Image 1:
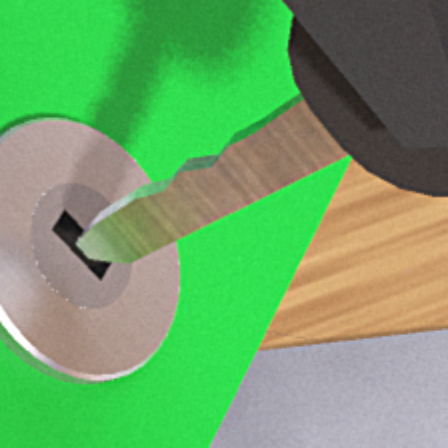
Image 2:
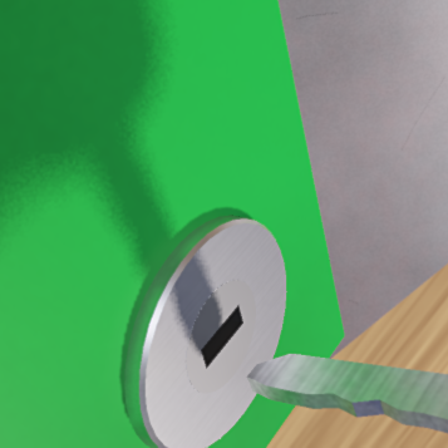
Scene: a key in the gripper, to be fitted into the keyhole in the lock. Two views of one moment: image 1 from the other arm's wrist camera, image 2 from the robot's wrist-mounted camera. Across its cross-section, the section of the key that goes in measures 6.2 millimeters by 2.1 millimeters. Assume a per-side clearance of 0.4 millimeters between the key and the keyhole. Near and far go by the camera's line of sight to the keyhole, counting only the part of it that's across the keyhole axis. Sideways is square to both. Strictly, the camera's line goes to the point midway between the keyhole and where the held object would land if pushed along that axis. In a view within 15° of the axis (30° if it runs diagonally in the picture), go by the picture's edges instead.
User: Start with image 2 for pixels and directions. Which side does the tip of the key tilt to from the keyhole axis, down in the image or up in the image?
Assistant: down
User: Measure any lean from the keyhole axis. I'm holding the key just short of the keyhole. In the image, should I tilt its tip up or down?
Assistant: Up
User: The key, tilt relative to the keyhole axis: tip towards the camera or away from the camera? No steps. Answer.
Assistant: away
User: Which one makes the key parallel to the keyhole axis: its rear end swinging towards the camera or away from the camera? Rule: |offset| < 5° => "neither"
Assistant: away
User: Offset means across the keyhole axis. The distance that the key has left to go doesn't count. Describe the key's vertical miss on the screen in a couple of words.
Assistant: Too far down
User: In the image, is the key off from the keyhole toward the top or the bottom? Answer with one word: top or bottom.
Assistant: bottom
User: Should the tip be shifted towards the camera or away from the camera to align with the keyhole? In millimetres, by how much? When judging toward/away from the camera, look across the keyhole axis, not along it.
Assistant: towards, 1.6 mm
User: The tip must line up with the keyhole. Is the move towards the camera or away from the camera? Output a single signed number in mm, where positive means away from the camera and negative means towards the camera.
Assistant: -1.6
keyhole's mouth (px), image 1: [82, 245]
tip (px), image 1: [86, 244]
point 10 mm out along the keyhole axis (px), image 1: [154, 216]
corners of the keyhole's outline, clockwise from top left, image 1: [64, 208], [112, 260], [100, 281], [51, 229]
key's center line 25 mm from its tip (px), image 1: [304, 132]
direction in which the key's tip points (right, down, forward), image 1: [-0.68, 0.38, 0.62]
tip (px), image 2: [254, 377]
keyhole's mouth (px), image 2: [222, 336]
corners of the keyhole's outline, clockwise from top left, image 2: [238, 304], [243, 323], [205, 369], [200, 350]
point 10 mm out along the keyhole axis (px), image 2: [303, 357]
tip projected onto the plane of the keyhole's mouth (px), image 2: [219, 368]
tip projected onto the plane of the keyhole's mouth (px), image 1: [56, 256]
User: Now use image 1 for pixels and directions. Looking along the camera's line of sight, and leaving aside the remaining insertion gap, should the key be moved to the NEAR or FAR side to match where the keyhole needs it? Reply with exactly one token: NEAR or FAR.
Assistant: FAR
